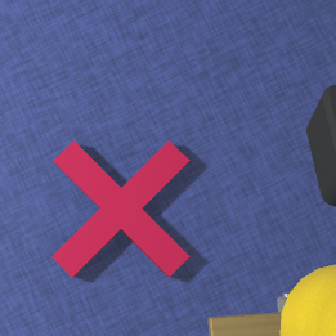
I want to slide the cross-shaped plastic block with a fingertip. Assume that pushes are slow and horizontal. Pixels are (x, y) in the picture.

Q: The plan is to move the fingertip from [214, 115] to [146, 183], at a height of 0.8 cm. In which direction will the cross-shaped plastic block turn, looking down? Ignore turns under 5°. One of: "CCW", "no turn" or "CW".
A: no turn
